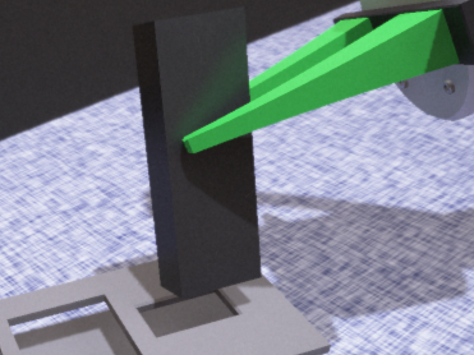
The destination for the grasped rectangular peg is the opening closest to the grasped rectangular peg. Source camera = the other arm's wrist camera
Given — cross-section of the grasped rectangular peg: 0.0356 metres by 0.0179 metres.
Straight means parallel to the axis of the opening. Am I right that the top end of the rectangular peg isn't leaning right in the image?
Yes

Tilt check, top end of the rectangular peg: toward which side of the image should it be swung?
Right

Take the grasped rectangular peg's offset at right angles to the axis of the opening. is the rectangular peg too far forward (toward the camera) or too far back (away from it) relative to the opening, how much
too far back, 4.1 mm

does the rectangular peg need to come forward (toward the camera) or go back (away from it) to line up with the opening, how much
forward, 4.1 mm

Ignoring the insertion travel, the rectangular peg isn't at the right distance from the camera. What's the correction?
Bring it closer to the camera.

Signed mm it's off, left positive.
-8.1 mm

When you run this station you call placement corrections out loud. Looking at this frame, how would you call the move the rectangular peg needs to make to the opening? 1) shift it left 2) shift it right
1

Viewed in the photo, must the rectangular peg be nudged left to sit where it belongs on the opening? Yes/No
Yes

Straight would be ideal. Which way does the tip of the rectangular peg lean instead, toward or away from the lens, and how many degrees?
Toward the lens, 18°

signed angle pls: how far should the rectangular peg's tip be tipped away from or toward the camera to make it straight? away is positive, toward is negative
+18°

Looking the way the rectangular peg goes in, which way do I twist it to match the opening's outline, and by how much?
Clockwise, 2°

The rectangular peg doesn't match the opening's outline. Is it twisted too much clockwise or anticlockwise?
anticlockwise

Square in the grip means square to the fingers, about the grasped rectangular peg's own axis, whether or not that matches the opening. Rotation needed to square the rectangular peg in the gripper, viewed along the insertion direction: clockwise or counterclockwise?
Clockwise

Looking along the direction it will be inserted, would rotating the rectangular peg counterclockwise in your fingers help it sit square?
No
